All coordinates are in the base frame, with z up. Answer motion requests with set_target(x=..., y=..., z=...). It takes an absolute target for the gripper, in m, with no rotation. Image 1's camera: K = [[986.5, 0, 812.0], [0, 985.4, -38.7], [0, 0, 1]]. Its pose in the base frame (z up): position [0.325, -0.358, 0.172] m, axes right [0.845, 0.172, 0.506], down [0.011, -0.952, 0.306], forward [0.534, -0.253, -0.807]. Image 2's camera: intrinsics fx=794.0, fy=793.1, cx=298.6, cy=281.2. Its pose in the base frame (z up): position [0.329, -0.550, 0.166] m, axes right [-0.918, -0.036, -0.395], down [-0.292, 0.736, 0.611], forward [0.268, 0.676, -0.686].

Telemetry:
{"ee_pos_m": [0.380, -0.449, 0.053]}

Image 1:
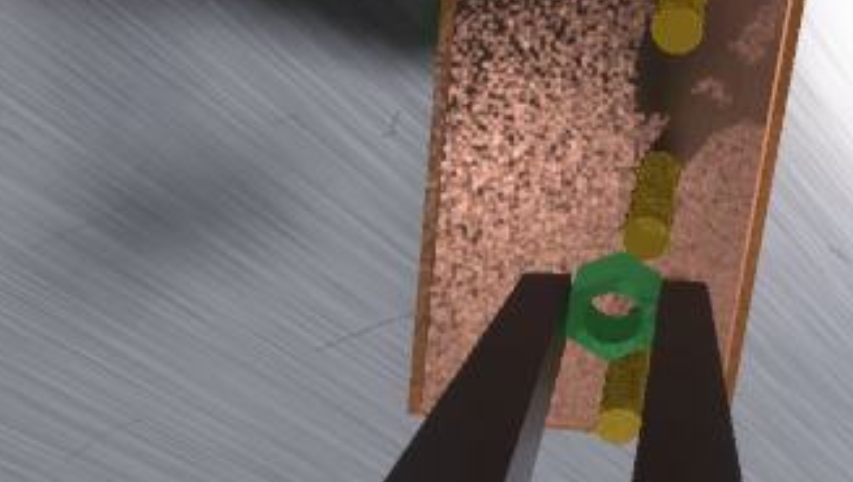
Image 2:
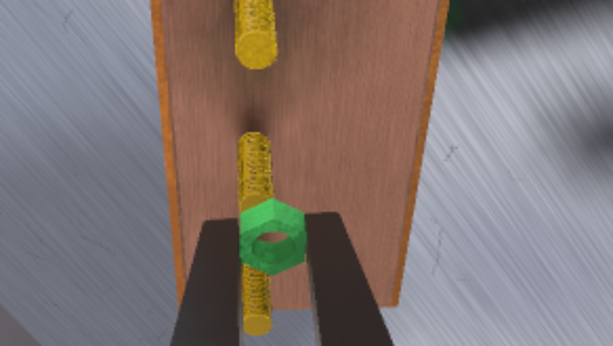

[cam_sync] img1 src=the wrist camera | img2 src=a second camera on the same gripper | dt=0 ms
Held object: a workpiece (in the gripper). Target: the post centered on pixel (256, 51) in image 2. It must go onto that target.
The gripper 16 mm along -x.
set_target(x=0.364, y=-0.449, z=0.053)
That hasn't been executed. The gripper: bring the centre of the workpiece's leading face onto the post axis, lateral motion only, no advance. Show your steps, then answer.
Now at [0.380, -0.449, 0.053]
Move by [0.002, -0.033, 0.001]
x: 0.380 + 0.002 = 0.382
y: -0.449 - 0.033 = -0.482
z: 0.053 + 0.001 = 0.054
Answer: set_target(x=0.382, y=-0.482, z=0.054)
